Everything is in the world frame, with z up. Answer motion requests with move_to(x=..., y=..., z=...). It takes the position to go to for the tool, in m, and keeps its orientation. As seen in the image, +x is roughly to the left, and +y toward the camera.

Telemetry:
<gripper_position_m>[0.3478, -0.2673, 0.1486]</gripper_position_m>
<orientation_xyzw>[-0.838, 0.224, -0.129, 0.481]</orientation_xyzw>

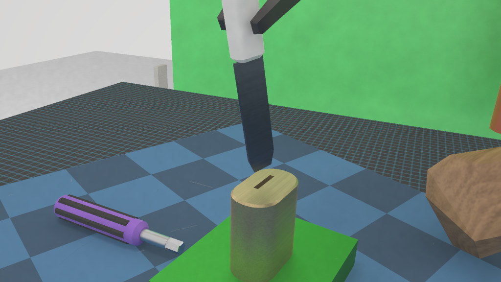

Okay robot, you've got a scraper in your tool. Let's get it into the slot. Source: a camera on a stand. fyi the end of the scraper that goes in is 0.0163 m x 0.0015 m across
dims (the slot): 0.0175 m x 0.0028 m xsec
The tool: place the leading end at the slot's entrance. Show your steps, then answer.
Now at [0.3478, -0.2673, 0.1486]
Move by [-0.0010, -0.0001, -0.0082]
x: 0.3478 - 0.0010 = 0.3468
y: -0.2673 - 0.0001 = -0.2674
z: 0.1486 - 0.0082 = 0.1404
Final answer: move_to(x=0.3468, y=-0.2674, z=0.1404)
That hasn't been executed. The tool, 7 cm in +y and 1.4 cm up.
move_to(x=0.3478, y=-0.1973, z=0.1626)
